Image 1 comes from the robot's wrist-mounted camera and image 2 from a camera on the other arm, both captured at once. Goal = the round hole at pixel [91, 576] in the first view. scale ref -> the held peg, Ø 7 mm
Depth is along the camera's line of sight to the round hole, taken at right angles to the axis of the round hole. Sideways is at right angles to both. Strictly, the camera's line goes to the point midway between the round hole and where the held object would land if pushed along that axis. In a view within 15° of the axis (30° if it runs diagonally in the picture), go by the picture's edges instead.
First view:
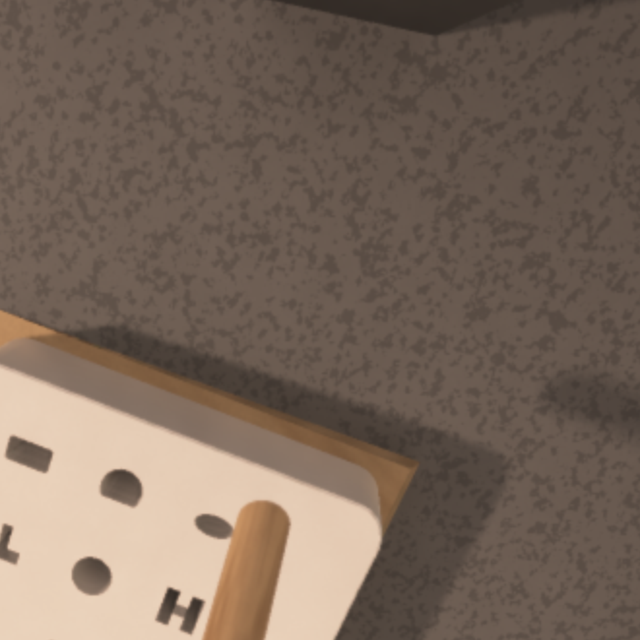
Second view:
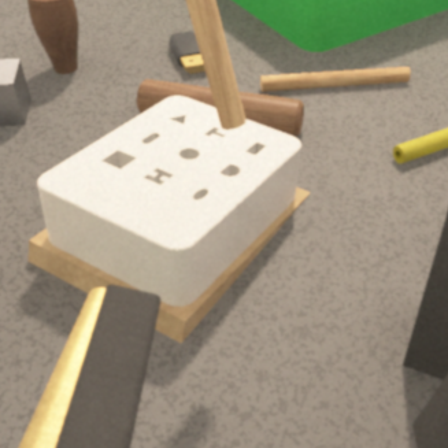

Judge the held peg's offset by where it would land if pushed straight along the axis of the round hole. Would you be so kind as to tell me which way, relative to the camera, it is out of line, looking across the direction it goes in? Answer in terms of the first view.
Toward the camera

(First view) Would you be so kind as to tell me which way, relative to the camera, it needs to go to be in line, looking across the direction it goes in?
Away from the camera

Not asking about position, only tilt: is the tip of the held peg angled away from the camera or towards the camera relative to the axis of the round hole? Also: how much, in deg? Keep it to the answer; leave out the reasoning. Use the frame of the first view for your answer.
17° towards

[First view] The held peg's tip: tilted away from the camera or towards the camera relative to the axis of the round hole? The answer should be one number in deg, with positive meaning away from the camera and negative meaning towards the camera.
-17

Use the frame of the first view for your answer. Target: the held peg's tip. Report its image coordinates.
[263, 522]

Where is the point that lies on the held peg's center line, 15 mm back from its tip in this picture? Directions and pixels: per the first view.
[244, 595]

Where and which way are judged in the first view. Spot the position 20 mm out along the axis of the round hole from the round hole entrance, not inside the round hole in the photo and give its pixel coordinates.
[63, 622]

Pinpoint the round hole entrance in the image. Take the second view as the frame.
[189, 153]

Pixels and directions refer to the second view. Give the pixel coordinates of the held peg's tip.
[233, 124]

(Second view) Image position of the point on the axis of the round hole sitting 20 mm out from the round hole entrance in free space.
[188, 101]

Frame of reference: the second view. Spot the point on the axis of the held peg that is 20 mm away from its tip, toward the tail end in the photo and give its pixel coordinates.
[214, 51]

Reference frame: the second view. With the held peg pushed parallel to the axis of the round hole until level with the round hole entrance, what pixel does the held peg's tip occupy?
[230, 219]

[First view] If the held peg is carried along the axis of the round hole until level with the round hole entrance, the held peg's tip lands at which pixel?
[278, 456]

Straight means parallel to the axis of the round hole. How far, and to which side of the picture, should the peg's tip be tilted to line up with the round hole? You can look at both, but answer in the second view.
16° to the left

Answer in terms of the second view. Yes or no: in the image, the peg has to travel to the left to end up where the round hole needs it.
Yes

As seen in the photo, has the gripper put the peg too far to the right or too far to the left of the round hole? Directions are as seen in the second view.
It has put it too far to the right.
